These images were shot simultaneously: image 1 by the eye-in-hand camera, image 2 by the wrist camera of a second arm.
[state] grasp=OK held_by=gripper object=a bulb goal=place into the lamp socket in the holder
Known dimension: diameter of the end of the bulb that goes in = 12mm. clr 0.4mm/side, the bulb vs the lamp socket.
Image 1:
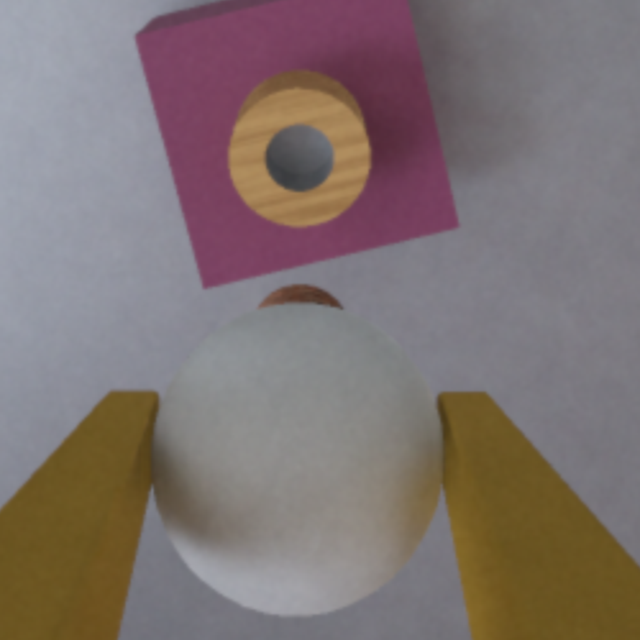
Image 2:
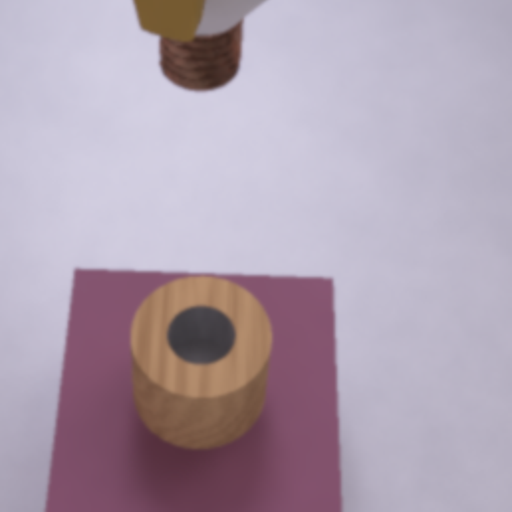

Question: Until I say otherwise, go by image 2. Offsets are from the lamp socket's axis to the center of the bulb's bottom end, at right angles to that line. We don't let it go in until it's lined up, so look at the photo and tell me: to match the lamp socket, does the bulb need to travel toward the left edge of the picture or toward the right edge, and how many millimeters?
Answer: Toward the right edge, 1.6 mm
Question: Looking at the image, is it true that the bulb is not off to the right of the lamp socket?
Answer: Yes
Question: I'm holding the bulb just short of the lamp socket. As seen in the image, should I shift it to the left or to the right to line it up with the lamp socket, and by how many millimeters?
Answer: To the right, 1.6 mm
